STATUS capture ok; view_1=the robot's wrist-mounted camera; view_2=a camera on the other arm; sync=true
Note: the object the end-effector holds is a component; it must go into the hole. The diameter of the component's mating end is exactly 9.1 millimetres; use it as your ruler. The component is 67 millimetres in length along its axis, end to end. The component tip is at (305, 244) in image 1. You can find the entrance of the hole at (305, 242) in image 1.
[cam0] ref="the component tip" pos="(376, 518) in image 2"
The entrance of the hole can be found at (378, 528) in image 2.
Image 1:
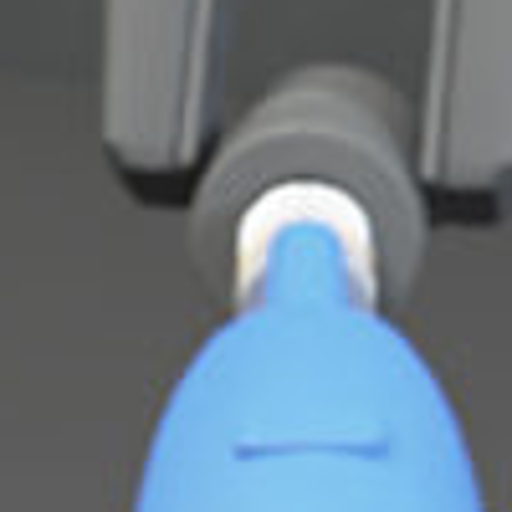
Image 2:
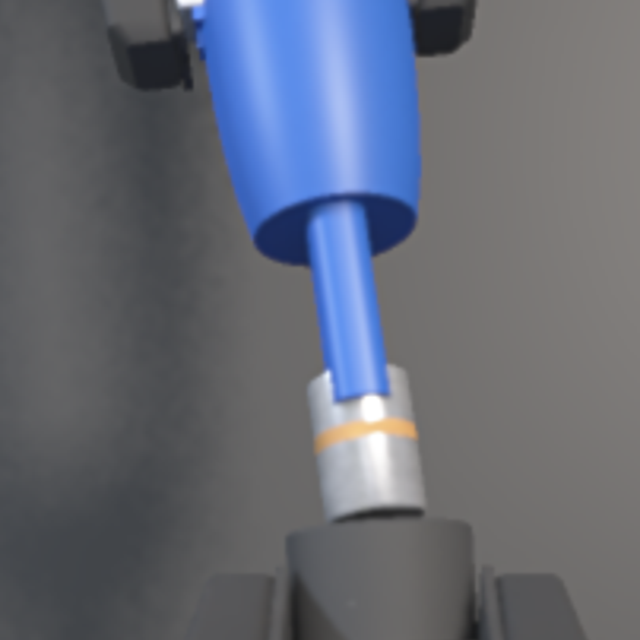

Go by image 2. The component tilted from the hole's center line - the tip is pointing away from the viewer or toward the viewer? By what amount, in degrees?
8° toward
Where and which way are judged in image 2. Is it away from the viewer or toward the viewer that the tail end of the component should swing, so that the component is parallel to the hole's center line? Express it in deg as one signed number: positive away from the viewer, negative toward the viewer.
-8
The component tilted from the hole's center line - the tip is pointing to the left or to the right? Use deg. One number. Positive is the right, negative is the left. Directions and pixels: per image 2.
5
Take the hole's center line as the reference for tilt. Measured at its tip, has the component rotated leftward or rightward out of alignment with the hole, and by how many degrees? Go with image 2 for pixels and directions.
Rightward, 5°
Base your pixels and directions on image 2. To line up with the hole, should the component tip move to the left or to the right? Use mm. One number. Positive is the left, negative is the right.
-0.1
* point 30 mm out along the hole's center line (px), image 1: (266, 367)
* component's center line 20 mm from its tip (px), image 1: (307, 365)
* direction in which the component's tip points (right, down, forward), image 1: [-0.01, -0.52, 0.86]
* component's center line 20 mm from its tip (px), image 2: (346, 305)
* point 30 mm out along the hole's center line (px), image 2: (360, 191)
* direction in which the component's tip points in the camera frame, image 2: [0.14, 0.98, -0.14]
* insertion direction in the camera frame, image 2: [0.05, 1.00, 0.00]
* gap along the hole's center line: 0.9 mm
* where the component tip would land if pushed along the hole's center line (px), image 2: (377, 528)
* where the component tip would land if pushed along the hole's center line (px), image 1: (306, 241)
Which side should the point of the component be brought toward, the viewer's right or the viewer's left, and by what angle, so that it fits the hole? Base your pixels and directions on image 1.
The viewer's right, 5°
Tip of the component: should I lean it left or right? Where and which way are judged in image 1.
Right.
